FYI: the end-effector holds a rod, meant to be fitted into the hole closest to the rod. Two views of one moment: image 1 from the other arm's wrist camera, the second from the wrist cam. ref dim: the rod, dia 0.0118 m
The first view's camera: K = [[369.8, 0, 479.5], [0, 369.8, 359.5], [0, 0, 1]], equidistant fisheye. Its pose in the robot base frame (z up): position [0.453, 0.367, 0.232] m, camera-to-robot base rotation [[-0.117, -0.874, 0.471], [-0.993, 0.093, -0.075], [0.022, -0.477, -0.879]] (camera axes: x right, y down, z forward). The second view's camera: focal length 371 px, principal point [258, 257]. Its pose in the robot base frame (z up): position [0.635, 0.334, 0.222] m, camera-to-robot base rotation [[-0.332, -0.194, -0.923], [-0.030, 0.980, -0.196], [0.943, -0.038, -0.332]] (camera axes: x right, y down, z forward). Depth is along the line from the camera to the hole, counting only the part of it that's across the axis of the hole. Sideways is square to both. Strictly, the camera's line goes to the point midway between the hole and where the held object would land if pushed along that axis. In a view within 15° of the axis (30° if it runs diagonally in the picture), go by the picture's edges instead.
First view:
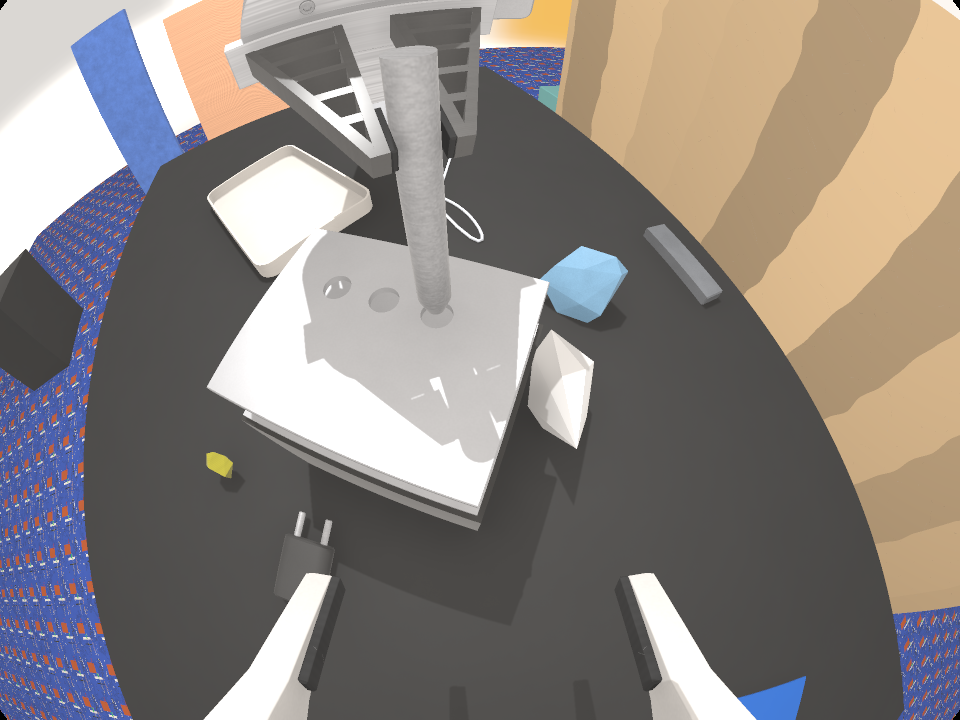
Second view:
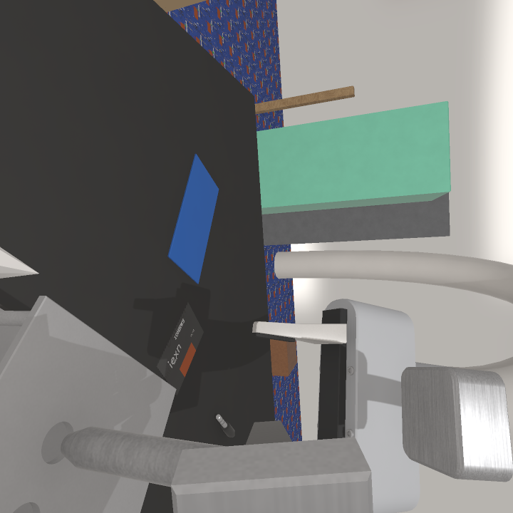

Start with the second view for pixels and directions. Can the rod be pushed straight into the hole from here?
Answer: Yes. It's lined up and straight, so guide it straight in.
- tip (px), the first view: [436, 307]
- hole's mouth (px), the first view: [436, 314]
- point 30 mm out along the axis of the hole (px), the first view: [429, 258]
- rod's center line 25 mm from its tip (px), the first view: [429, 259]
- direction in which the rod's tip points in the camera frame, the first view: [-0.02, 0.48, 0.88]
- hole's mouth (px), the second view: [58, 442]
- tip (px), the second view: [69, 444]
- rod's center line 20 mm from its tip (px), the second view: [120, 453]
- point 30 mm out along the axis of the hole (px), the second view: [135, 455]
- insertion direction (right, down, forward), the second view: [-0.94, 0.04, 0.33]
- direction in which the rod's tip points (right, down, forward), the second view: [-0.94, 0.03, 0.33]
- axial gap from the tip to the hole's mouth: 4.5 mm
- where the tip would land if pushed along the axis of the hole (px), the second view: [58, 442]
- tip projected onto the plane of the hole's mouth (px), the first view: [437, 314]
